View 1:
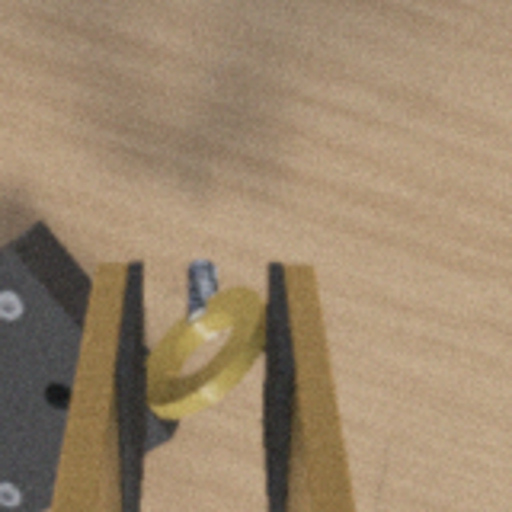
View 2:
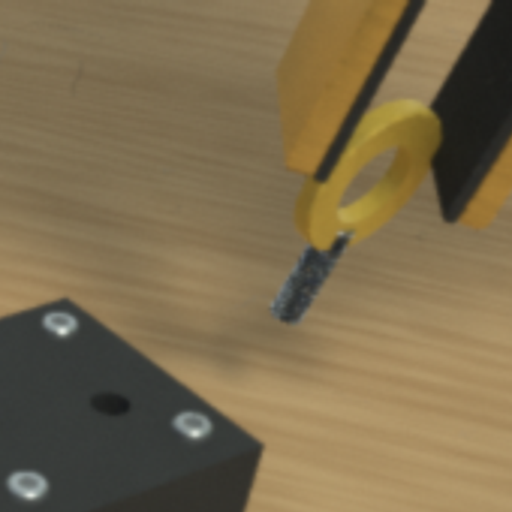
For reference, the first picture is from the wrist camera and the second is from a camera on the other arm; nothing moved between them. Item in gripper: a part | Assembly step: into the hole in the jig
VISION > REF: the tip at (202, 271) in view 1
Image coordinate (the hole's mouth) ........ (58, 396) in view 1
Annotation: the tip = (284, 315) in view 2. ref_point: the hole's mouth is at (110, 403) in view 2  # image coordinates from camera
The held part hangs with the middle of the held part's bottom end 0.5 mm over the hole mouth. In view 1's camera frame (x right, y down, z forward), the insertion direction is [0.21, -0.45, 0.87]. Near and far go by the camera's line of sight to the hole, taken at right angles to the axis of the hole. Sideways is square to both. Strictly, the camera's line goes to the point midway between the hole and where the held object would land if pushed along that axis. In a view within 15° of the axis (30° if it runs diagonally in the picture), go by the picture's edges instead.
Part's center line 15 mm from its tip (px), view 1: (204, 335)
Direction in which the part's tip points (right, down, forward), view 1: [-0.02, -0.52, 0.85]
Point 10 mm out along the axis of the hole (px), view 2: (126, 321)
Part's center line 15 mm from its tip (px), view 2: (351, 204)
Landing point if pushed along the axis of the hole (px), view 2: (283, 319)
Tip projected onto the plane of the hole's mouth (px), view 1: (203, 269)
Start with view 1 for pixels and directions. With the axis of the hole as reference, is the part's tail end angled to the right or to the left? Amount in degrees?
Right, 14°
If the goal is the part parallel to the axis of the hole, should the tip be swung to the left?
No
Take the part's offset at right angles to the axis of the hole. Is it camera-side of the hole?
Yes.
